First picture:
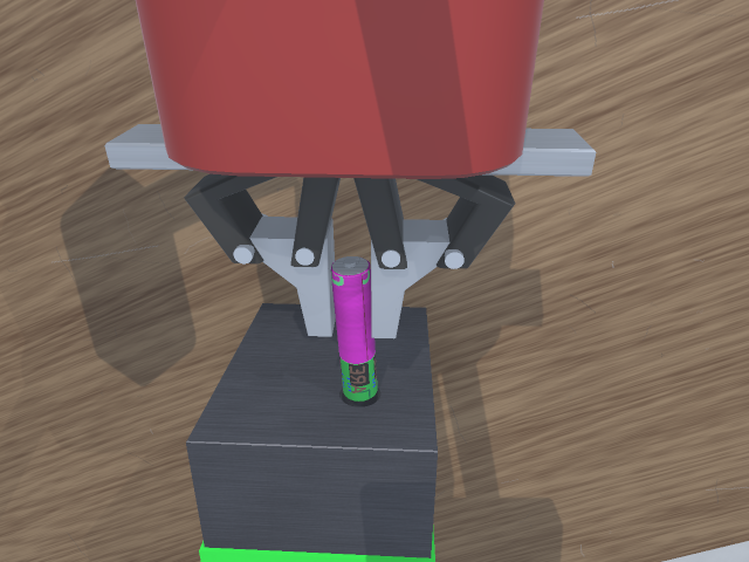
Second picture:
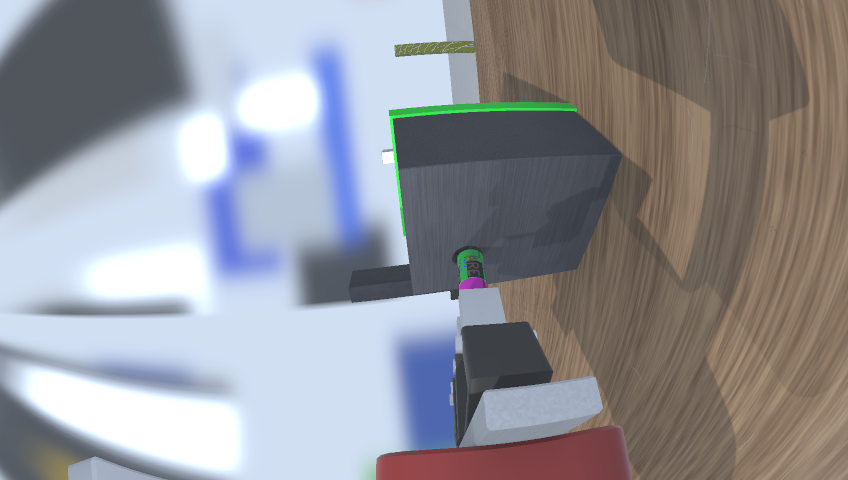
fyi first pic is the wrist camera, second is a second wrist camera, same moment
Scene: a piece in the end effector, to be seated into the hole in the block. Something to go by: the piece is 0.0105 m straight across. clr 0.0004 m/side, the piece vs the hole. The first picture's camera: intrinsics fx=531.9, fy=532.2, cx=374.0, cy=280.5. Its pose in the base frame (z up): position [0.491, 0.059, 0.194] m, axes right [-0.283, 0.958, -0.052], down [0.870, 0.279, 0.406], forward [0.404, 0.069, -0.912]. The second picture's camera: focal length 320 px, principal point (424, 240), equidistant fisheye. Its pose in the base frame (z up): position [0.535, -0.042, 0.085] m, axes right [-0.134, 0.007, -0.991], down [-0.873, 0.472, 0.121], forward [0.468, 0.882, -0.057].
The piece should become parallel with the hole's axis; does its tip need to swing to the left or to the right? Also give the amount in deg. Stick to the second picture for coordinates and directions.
left, 8°
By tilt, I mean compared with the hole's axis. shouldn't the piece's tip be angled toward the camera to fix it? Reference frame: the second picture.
yes
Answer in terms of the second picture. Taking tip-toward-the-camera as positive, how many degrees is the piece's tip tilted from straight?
-4 degrees
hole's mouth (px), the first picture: (360, 394)
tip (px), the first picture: (360, 389)
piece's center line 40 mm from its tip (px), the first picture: (351, 278)
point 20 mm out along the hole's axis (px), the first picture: (359, 336)
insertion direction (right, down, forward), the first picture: [0.00, 0.91, 0.41]
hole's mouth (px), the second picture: (467, 256)
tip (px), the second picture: (470, 257)
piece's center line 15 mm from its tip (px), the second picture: (473, 286)
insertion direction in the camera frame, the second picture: [-0.13, -0.71, 0.70]
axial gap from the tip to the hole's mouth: 0.9 mm
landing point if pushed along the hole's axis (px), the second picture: (469, 256)
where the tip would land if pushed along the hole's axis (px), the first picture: (360, 392)
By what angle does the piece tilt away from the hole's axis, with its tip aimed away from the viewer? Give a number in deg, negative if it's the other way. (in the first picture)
8
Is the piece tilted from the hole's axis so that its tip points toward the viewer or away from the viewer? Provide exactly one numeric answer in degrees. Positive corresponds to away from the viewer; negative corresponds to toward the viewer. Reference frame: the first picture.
8
